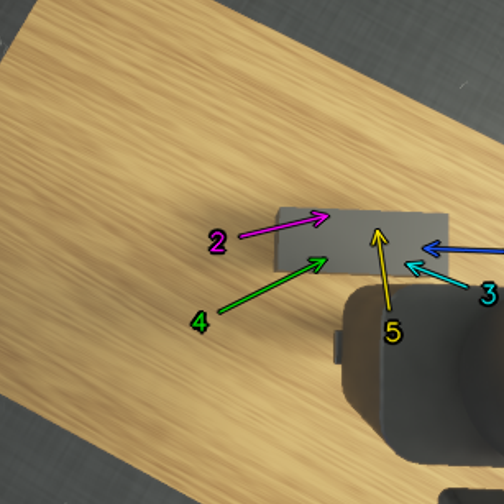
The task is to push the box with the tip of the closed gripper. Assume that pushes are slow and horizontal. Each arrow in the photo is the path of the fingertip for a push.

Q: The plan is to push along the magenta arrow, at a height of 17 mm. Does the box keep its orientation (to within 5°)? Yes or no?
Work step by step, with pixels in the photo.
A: The push goes from [240, 236] to [326, 216].
In the photo, it goes mostly right.
The center of mass is at [356, 244].
The push's line passes above the center of mass.
Pushing right, above the center of mass, turns it clockwise.
Answer: No
